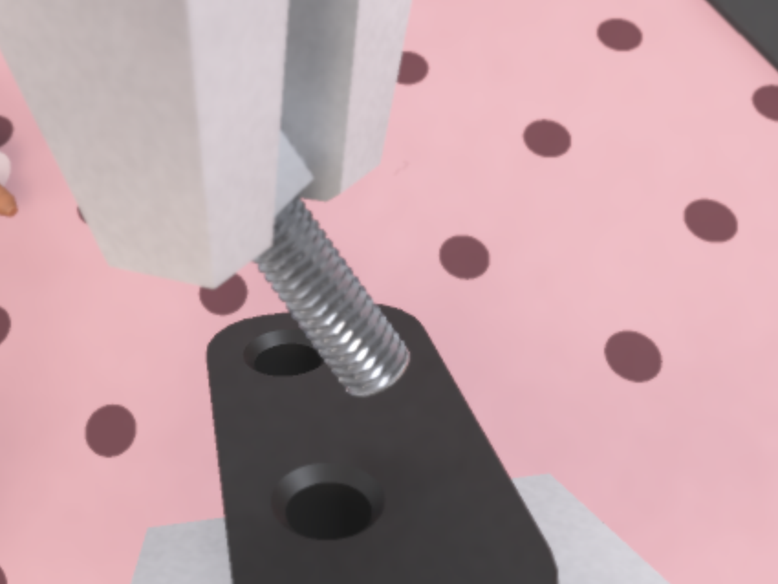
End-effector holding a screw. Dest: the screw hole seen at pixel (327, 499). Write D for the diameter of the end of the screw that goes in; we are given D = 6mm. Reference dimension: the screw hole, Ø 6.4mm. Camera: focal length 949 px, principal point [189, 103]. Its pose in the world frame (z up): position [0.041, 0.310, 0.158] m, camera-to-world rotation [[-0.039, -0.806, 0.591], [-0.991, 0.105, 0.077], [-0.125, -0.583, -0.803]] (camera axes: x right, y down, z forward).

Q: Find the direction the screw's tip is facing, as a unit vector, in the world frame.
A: [-0.55, -0.47, -0.70]
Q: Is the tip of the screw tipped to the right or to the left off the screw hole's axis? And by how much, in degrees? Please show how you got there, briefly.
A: Tip at [378, 371]
10 mm back along its center line: [309, 275]
If it were straight, that would be at [369, 255]
The difference has a component of 61.5 px to the left
At about 13.19 px/mm, that's 61.5 / 13.19 = 4.7 mm
Its tail end leans asin(4.7 / 10) = 28° that way, so its tip points to the right
=> 28 deg right
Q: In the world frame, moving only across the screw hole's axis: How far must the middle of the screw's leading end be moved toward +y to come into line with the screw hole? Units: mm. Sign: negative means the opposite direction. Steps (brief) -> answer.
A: Move to the right ≈ -4.7 mm, along [-0.05, -1.00, 0.04]
Move further from the camera ≈ -7.1 mm, along [0.79, -0.07, -0.61]
y: -4.7 × -1.0 + -7.1 × -0.07 = 5.2 mm
=> 5.2
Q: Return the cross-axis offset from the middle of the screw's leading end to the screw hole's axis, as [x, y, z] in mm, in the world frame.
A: [-5.4, 5.2, 4.2]
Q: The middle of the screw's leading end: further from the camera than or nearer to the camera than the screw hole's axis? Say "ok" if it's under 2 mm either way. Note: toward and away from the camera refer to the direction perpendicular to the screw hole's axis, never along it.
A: Further
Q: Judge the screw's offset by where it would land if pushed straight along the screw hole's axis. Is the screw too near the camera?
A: No
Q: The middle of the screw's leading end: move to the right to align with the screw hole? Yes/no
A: No
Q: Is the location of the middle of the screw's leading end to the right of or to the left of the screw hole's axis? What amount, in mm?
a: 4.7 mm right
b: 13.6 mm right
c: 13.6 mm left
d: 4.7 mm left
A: a
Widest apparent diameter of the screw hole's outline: 87 px
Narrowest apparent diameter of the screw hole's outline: 59 px
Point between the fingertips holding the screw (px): [257, 221]
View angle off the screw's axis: 59 deg
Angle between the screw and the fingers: 27 deg
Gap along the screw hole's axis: 6.1 mm
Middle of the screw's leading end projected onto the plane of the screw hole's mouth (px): [383, 437]
